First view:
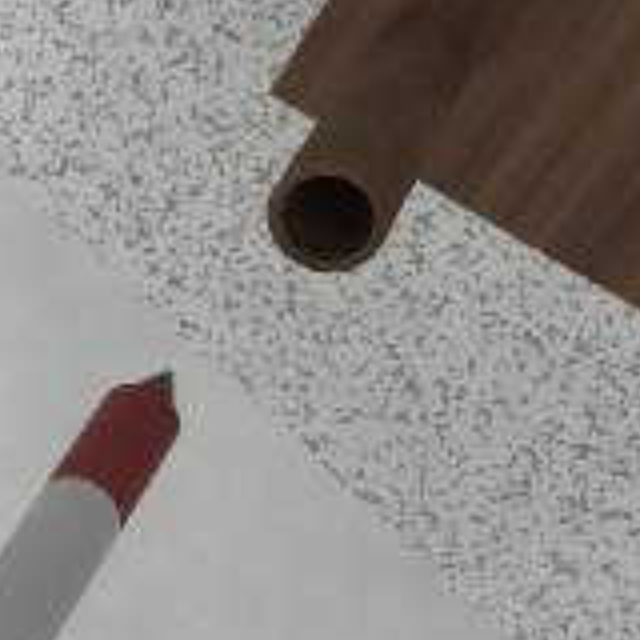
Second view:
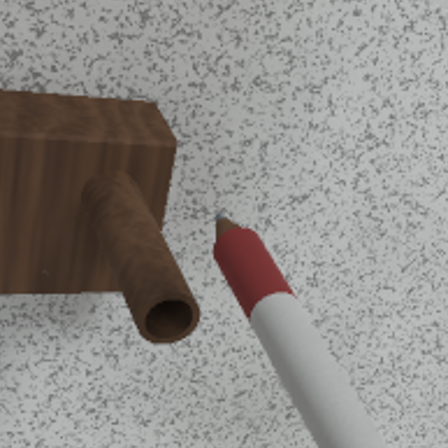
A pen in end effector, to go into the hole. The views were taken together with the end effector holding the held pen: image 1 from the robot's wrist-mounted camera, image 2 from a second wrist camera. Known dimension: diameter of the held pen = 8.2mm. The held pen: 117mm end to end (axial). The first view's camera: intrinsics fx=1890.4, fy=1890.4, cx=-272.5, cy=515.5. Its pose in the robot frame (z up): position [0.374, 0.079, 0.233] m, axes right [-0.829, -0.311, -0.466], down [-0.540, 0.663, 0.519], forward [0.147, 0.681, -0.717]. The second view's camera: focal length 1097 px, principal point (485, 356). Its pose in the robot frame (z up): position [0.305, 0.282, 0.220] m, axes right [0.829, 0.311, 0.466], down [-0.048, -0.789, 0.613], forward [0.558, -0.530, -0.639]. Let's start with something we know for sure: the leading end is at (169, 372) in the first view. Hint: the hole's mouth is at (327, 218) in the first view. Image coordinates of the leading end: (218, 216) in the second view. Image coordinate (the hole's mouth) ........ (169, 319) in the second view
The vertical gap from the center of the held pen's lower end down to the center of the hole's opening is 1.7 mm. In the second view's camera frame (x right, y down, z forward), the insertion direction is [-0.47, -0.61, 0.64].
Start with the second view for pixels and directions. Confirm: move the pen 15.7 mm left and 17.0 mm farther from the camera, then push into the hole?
Yes. It's already straight, so go ahead.
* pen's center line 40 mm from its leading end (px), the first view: (33, 584)
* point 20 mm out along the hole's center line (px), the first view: (272, 310)
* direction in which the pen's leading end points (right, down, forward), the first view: [0.47, -0.52, 0.72]
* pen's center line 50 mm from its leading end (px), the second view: (328, 404)
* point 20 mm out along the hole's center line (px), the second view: (202, 389)
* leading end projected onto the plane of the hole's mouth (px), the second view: (215, 210)
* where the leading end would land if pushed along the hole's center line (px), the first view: (174, 365)
